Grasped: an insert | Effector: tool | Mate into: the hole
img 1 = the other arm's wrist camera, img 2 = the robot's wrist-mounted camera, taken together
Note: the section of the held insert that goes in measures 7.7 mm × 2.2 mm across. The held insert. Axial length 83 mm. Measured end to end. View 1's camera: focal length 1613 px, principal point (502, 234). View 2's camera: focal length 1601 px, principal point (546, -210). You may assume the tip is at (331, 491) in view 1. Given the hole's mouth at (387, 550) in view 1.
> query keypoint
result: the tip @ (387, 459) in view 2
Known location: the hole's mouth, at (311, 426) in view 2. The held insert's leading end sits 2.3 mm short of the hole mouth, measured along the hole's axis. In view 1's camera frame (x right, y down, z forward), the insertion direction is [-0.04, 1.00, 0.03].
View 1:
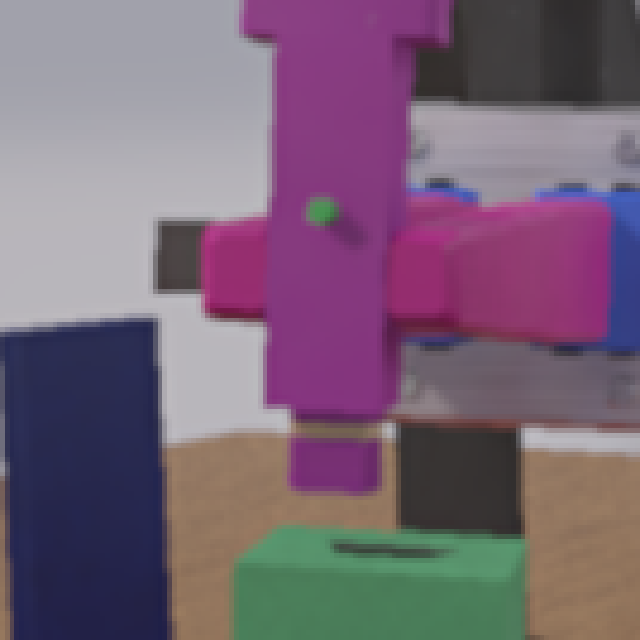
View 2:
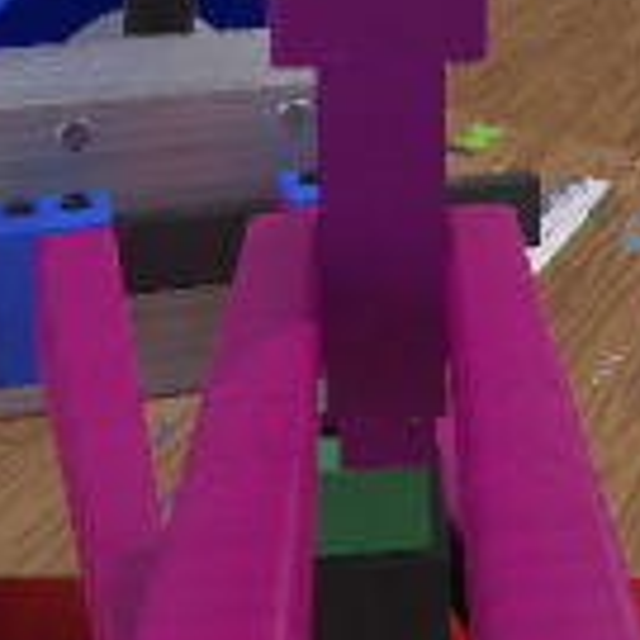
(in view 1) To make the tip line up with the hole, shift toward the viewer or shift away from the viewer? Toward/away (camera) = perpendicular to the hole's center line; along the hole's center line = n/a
Toward
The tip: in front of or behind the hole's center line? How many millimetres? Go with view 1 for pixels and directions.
9.9 mm behind
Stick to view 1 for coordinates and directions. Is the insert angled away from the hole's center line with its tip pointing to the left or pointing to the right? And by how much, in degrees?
0 degrees
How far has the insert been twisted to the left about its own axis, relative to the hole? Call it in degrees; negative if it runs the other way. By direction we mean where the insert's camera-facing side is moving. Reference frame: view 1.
0
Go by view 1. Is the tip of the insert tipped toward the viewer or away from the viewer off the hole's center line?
Toward
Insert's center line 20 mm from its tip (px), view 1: (339, 237)
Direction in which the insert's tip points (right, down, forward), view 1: [-0.03, 1.00, -0.01]
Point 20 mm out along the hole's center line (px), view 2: (303, 209)
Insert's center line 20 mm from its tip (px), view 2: (383, 233)
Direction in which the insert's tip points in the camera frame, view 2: [-0.01, 0.97, 0.24]
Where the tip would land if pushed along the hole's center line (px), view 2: (388, 485)
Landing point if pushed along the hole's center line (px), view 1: (330, 521)
